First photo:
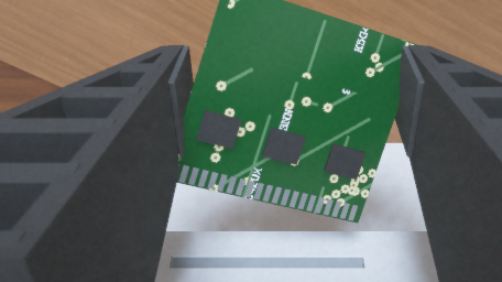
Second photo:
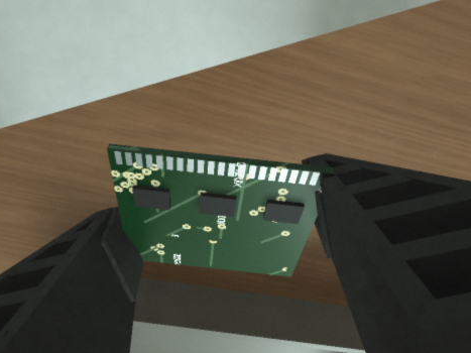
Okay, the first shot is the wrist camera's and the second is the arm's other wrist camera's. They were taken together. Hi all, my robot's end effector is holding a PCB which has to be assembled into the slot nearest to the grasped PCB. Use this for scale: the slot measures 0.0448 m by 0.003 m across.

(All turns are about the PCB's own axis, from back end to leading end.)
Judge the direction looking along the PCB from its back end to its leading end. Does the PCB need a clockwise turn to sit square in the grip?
yes

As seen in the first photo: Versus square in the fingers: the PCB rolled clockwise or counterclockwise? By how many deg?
12° counterclockwise

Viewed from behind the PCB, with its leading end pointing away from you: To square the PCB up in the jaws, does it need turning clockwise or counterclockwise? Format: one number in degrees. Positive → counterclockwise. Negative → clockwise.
-12
